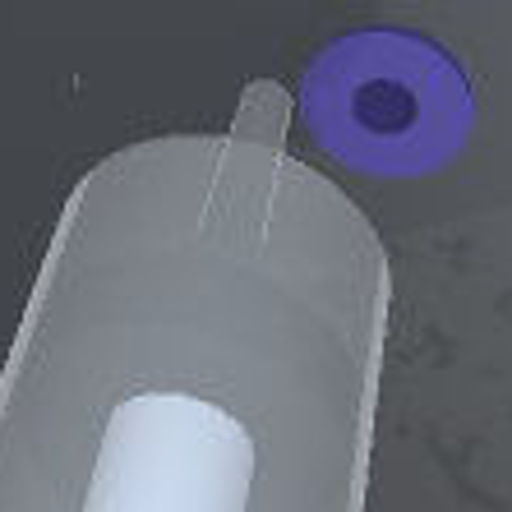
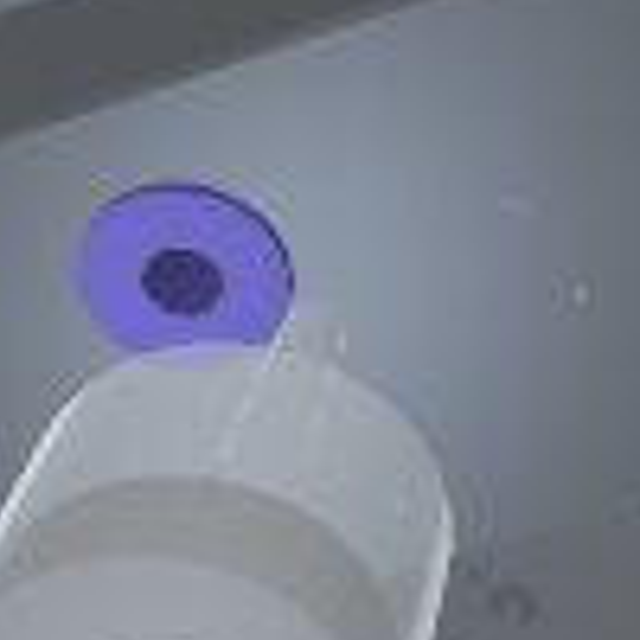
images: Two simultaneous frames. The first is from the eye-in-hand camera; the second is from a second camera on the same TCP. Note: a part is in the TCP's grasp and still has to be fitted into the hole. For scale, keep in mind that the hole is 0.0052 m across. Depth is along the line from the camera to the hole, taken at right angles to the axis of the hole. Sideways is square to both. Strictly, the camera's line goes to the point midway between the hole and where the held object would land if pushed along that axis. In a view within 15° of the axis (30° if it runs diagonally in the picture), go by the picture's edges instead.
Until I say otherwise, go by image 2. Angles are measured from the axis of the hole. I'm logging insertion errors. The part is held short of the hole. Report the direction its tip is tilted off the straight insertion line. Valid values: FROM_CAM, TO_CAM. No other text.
FROM_CAM
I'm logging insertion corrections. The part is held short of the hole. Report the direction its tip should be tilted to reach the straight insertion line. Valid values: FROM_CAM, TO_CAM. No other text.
TO_CAM
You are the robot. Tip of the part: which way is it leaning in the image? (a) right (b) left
a
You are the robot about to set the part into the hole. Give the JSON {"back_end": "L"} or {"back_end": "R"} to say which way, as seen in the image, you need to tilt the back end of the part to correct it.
{"back_end": "R"}
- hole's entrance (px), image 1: [384, 107]
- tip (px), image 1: [267, 100]
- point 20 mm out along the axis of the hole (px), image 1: [348, 270]
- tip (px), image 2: [316, 327]
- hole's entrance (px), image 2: [182, 282]
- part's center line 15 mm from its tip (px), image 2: [261, 470]
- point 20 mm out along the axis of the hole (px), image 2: [93, 484]
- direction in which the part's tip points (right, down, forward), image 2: [0.00, -0.39, 0.92]
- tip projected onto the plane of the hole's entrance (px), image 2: [322, 309]
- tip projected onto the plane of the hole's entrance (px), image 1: [272, 85]
